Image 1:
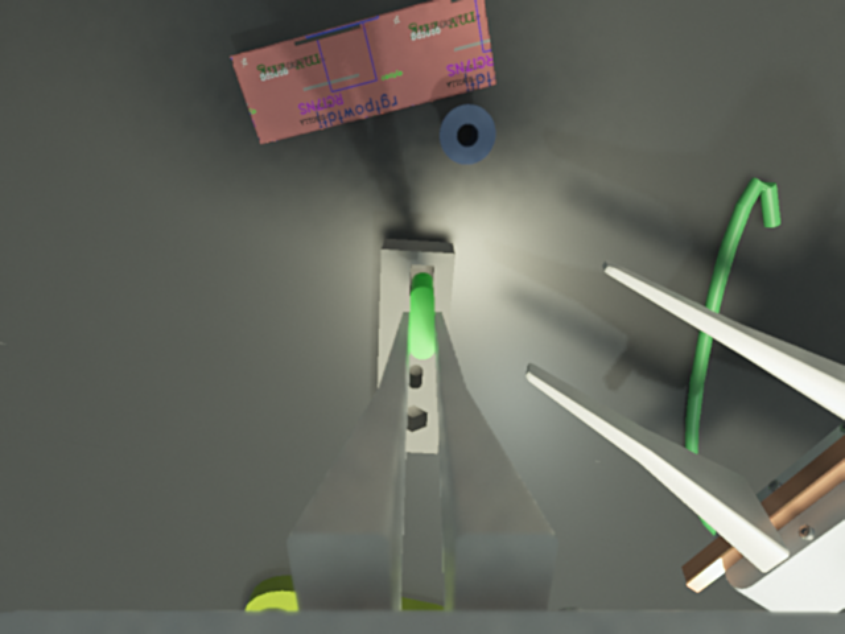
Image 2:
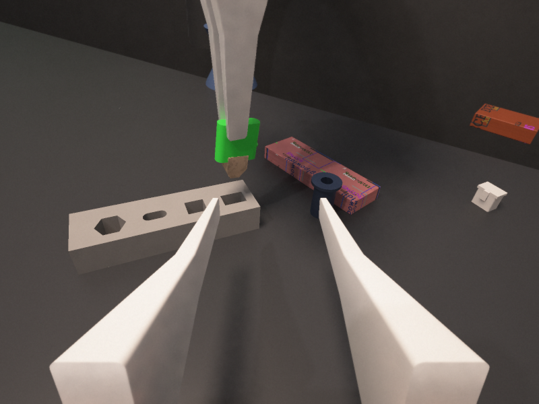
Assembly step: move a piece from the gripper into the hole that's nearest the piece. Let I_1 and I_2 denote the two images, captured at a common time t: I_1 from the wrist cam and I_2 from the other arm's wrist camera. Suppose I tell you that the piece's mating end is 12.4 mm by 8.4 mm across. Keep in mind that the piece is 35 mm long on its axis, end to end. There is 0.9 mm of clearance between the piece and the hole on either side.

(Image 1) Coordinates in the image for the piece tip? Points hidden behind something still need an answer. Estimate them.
[422, 295]
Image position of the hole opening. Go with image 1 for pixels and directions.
[421, 280]
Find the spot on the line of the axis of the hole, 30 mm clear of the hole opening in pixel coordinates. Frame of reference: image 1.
[420, 307]
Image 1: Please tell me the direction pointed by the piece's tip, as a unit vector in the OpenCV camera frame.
[0.00, -0.31, 0.95]
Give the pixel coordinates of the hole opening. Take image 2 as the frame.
[233, 198]
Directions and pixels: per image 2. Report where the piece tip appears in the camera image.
[233, 176]
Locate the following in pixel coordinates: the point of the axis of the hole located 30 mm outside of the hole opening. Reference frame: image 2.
[232, 157]
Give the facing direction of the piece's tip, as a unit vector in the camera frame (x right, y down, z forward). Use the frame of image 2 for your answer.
[-0.15, 0.80, 0.58]
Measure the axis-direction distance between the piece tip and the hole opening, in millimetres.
17.2
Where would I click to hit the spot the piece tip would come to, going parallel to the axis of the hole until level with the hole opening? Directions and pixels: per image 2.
[233, 198]
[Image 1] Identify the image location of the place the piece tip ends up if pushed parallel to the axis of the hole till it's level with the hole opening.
[423, 281]
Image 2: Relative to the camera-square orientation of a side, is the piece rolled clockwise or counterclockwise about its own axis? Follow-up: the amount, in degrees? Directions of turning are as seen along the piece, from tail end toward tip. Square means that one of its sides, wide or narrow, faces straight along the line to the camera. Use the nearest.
25.7° counterclockwise
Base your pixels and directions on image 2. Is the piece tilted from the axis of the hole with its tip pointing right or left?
Left
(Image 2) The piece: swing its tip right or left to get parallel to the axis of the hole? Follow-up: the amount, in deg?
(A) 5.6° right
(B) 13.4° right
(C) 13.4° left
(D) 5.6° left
A
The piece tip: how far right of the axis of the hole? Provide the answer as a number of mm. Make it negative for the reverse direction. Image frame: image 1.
+0.6
